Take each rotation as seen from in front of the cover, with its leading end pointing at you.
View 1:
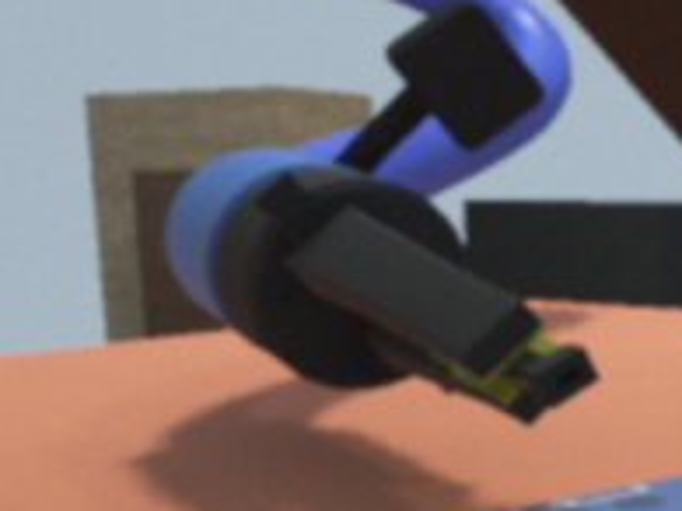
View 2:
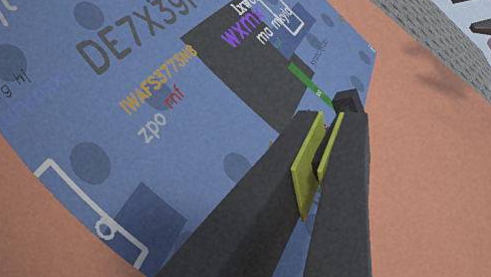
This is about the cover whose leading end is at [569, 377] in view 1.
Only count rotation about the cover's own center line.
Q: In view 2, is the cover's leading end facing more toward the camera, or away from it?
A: Away
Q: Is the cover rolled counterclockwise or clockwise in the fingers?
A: Clockwise
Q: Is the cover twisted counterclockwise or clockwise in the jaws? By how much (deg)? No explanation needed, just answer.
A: 14.9° clockwise
